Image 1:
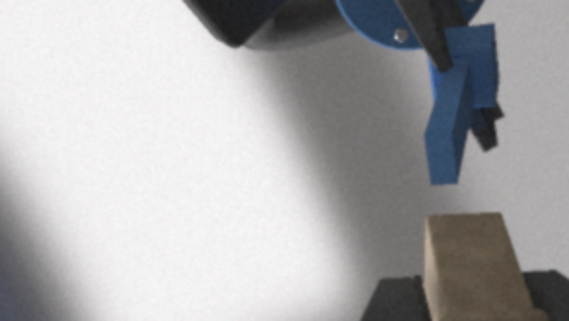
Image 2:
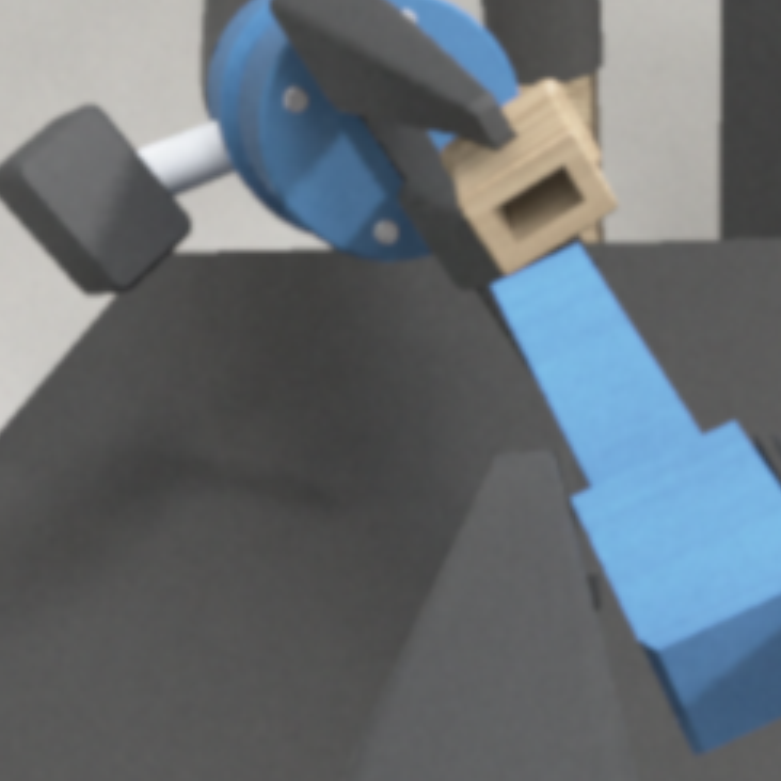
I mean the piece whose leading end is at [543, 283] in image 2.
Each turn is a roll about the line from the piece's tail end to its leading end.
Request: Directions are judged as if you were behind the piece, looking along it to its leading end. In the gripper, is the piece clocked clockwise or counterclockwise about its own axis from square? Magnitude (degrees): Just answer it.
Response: 19 degrees counterclockwise

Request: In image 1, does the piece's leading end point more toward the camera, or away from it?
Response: toward

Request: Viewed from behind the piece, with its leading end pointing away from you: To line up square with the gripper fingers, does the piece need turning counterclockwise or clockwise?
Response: clockwise

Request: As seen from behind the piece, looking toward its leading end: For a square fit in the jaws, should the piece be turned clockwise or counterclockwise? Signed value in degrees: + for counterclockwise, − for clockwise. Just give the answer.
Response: -19
